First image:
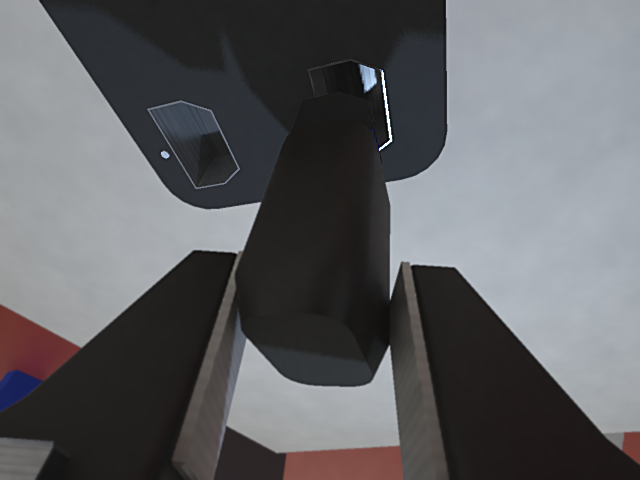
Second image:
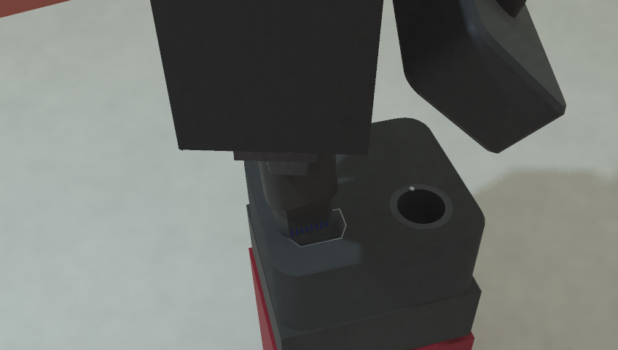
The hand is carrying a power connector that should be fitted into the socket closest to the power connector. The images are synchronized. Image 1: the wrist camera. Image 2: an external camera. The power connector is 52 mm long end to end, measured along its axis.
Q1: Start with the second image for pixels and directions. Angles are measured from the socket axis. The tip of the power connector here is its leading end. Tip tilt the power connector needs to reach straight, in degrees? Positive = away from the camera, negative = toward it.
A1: +3°
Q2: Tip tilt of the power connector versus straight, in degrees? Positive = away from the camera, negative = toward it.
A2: -3°
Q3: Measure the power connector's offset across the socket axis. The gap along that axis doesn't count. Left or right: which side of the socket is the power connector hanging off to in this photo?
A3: left
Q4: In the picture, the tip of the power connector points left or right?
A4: right
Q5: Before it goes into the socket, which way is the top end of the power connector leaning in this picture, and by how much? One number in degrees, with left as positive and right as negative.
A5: 3°
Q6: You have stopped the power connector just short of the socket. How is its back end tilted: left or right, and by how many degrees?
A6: Left, 3°
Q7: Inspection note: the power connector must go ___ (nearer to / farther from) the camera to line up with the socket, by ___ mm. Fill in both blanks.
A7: Nearer to, 1.5 mm
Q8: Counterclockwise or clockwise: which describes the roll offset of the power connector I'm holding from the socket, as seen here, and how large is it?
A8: Counterclockwise, 3°.
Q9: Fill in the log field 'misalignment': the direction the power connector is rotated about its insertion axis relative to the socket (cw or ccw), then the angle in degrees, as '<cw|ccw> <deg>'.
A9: ccw 3
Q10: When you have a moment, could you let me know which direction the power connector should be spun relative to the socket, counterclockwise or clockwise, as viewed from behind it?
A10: Clockwise
